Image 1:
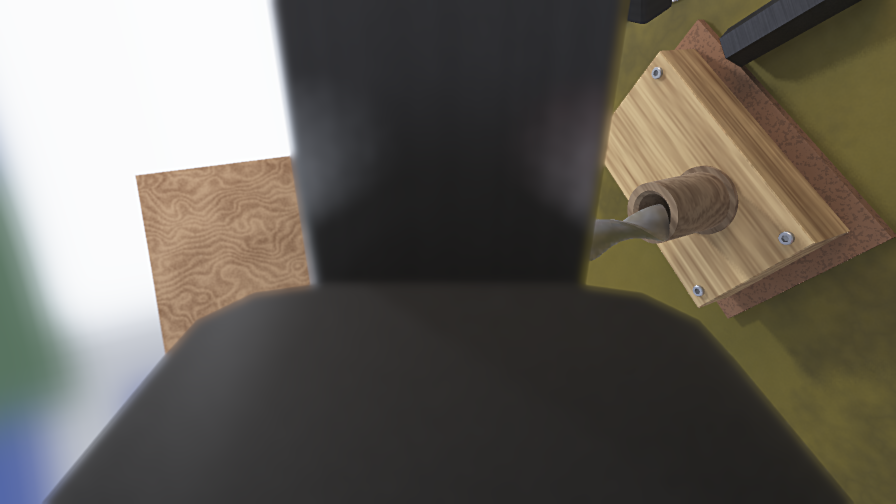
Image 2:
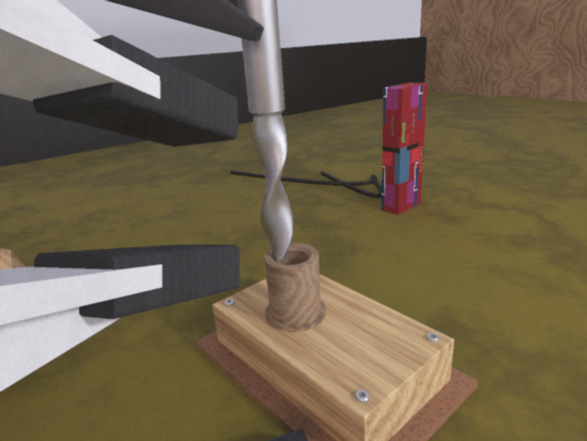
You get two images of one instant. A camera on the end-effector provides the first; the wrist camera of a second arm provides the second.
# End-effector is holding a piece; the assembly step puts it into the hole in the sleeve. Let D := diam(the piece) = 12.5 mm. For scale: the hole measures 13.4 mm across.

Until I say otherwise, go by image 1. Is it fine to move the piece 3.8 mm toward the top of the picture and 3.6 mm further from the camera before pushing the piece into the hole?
Yes. It's already straight, so go ahead.
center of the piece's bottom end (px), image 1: (662, 222)
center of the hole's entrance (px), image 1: (651, 213)
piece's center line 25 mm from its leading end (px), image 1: (606, 236)
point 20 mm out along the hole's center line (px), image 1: (607, 224)
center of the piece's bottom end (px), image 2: (279, 252)
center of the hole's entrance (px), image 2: (291, 255)
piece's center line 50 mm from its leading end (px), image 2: (268, 126)
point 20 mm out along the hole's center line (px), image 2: (287, 207)
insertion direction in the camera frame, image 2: [0.06, 0.92, 0.39]
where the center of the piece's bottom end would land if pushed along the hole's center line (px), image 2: (279, 252)
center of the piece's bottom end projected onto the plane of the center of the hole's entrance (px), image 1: (662, 222)
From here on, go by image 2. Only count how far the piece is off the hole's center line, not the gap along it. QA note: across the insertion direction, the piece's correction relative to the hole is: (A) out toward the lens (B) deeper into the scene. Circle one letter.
A
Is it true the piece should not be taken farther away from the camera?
Yes
